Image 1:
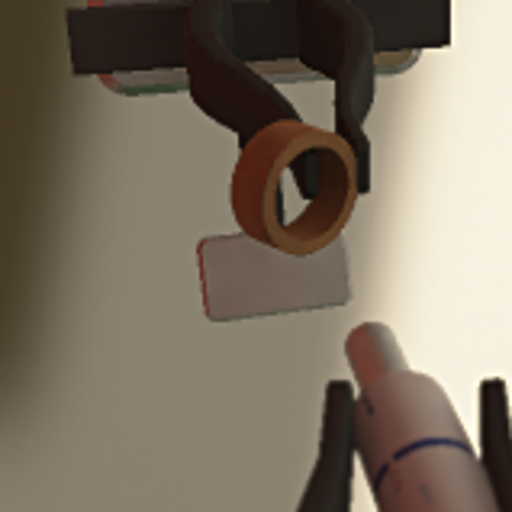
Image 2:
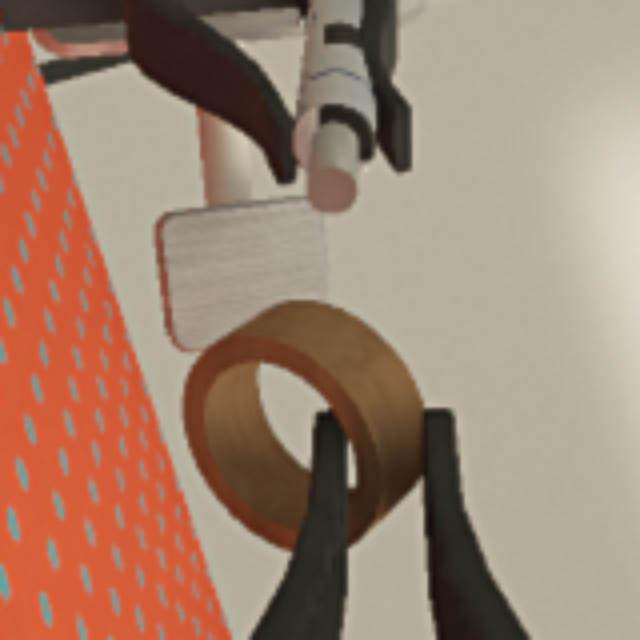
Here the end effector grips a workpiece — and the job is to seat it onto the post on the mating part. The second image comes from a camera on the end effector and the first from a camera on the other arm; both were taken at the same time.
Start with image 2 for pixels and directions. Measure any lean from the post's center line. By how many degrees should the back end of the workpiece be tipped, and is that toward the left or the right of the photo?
32°, toward the right.
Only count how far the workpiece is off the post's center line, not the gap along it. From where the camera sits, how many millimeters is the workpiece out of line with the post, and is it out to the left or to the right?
1.2 mm, to the right
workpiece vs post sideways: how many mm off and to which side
1.2 mm, right
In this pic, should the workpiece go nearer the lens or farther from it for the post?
Farther
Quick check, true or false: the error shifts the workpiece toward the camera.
True
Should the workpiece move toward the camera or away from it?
away
